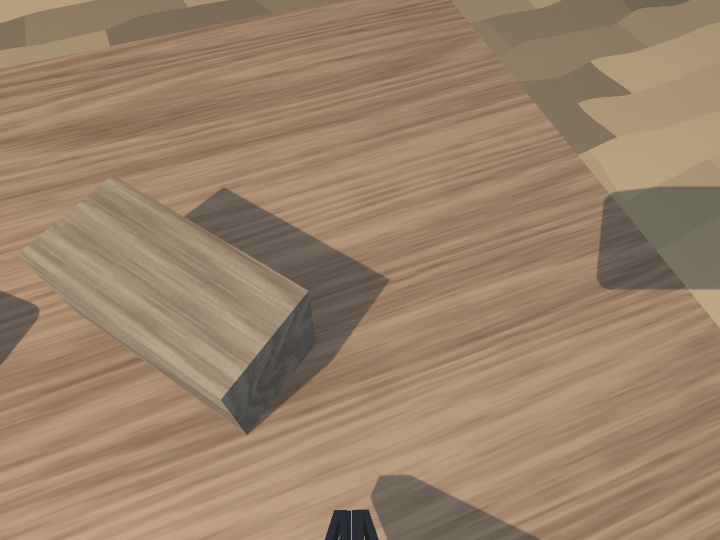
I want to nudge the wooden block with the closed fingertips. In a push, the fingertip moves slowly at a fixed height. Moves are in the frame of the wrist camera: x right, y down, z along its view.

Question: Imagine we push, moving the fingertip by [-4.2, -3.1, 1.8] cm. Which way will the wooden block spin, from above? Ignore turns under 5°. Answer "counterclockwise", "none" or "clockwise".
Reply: clockwise
